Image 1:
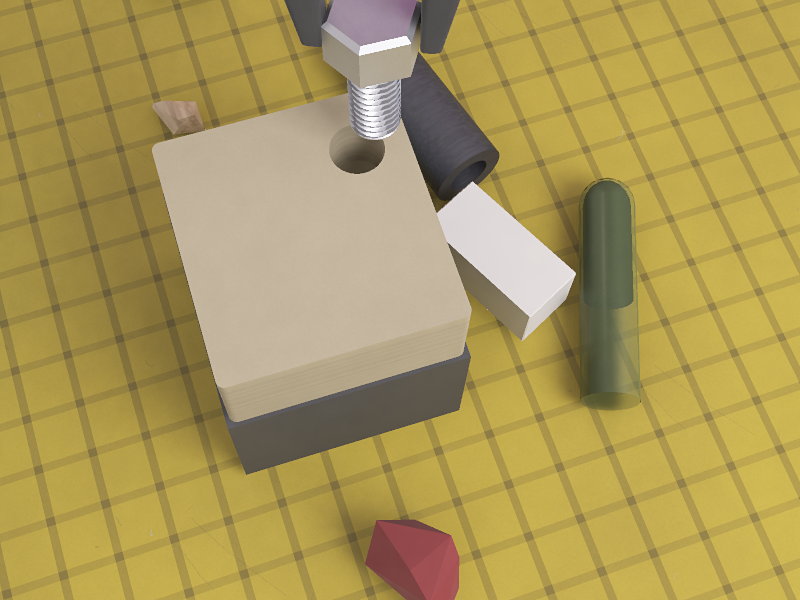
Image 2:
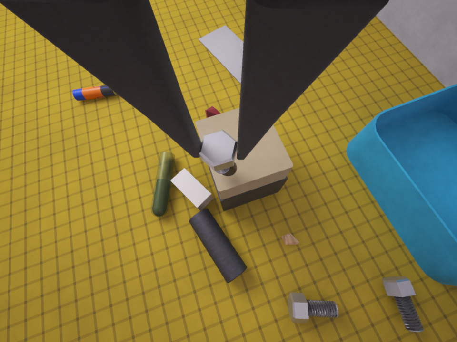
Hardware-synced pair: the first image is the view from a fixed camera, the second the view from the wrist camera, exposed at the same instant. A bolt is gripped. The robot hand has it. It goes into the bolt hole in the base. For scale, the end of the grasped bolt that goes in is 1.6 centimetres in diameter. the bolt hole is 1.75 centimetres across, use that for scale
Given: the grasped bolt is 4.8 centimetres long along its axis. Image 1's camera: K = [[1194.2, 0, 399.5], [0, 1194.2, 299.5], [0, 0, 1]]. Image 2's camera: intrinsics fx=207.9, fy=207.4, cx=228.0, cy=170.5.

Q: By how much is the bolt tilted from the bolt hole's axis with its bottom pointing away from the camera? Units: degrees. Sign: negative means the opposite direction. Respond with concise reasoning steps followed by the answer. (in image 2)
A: Bottom at [221, 166]
30 mm back along its center line: [219, 155]
If it were straight, that would be at [218, 151]
The difference has a component of 3.7 px toward the camera
At about 1.15 px/mm, that's 3.7 / 1.15 = 3.2 mm
Its top leans asin(3.2 / 30) = 6° that way, so its bottom points away from the camera
So: 6
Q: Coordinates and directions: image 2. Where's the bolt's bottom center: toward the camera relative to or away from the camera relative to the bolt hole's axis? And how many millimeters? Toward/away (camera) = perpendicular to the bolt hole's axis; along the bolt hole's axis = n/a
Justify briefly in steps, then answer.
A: Image 2: bottom at [221, 166], bolt hole at [228, 167]
Image 1: bottom at [375, 120], bolt hole at [357, 149]
Let g be the gap along the axis, d the offset away from image 2's camera, and s the offset to the right in image 2
s ≈ -6.0 mm
In image 2 it looks 2.3 mm out along the axis: 0.38 g + 0.93 d + 0.04 s = 2.3
In image 1 it looks 8.5 mm out along the axis: 0.49 g - 0.87 d - 0.07 s = 8.5
Solving: g = 12.4 mm, d = -2.3 mm
So: Toward, 2.3 mm
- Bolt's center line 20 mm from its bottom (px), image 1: [374, 78]
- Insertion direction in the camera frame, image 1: [-0.02, 0.38, 0.92]
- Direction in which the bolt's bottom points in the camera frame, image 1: [0.00, 0.48, 0.88]
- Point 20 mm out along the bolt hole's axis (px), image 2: [227, 159]
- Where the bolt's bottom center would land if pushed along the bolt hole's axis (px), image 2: [222, 170]
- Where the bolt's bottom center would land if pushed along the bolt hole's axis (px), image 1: [375, 141]
